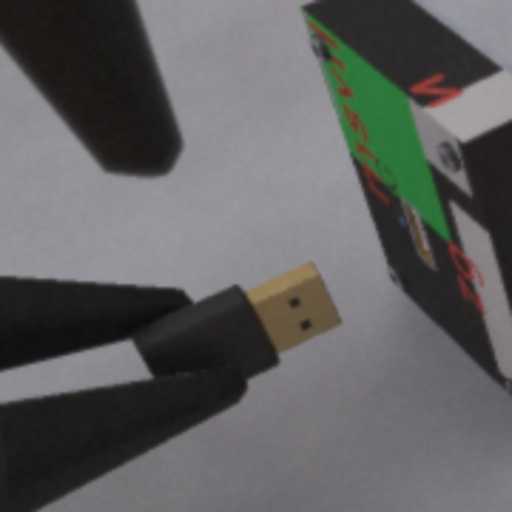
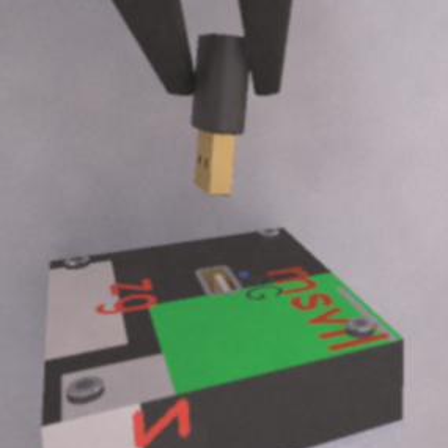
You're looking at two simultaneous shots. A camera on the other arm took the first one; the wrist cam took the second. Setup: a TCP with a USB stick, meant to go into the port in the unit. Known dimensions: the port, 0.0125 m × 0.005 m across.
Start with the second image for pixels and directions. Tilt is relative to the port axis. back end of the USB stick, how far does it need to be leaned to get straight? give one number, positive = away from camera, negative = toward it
-5°
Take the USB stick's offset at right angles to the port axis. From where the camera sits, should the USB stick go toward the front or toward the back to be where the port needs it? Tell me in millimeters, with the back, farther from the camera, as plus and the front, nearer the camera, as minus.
-2.0 mm
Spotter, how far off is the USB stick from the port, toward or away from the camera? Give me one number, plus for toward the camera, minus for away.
-2.0 mm
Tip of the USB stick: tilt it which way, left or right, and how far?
7° to the right
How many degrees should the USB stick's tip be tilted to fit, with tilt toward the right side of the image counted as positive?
7°
